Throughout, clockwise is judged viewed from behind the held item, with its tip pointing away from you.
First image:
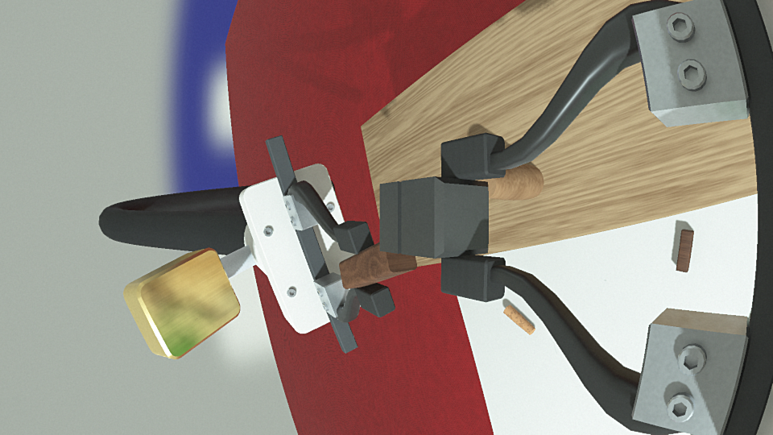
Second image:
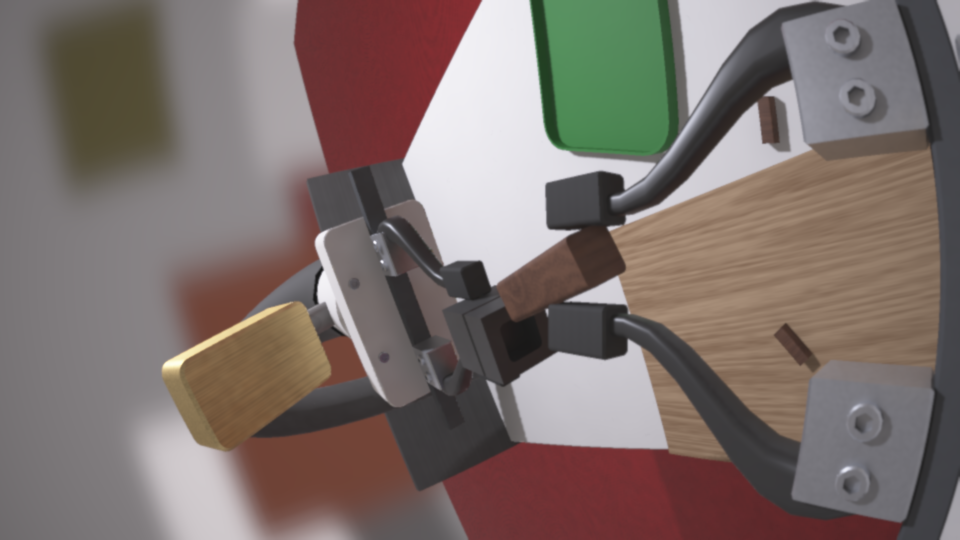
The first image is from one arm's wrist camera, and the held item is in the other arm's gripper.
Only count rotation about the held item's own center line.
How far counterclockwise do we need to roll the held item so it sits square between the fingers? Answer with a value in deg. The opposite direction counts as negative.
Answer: -19.5
